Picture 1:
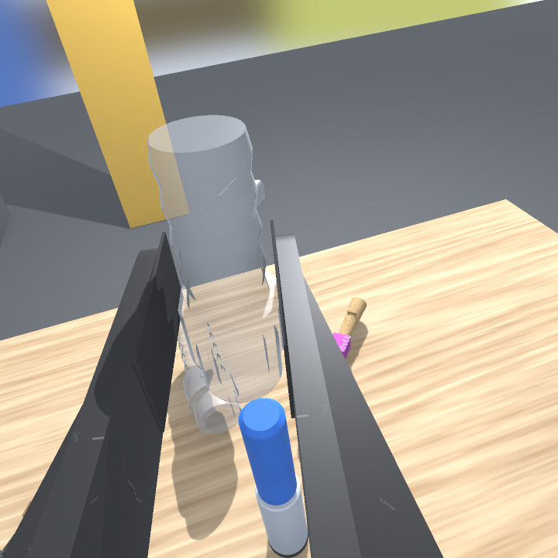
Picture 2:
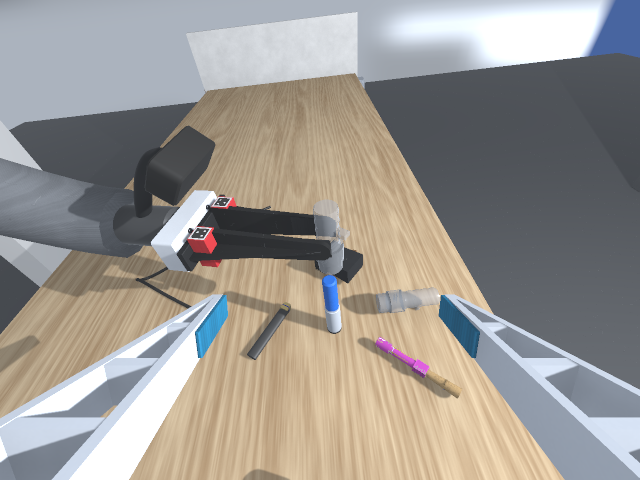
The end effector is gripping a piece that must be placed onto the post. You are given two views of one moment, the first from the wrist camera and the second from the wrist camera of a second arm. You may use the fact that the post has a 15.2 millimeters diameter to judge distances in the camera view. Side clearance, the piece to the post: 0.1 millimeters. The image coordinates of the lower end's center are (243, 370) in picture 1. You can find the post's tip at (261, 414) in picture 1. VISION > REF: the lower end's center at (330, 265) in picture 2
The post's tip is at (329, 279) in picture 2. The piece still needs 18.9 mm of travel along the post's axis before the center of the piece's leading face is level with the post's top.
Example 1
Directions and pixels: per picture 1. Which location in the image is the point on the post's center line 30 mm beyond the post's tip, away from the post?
(247, 351)

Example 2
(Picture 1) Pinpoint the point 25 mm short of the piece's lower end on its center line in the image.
(231, 308)

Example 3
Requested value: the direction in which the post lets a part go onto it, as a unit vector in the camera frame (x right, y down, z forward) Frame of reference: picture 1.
[0.11, 0.77, 0.63]

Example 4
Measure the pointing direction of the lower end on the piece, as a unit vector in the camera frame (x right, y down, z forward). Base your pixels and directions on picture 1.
[0.08, 0.78, 0.62]

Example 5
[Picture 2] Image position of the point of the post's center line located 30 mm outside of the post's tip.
(326, 259)

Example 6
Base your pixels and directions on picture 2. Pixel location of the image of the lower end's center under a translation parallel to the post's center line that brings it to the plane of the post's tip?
(332, 278)

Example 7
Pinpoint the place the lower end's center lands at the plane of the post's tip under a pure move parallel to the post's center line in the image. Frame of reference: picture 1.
(252, 408)

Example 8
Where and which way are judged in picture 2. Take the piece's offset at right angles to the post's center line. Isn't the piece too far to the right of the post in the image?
Yes

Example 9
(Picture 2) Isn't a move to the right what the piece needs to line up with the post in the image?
No

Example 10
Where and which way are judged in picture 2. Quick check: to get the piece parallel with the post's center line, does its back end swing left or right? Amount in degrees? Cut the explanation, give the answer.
0°

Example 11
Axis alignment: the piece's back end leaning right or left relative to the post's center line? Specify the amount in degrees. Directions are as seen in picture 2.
0°

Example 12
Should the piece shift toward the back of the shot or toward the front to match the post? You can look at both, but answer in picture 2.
Toward the front

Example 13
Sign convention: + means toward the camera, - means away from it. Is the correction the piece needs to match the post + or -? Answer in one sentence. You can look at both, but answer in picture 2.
The correction is +.

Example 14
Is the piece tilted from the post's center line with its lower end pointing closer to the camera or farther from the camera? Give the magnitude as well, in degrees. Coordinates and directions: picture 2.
2° farther
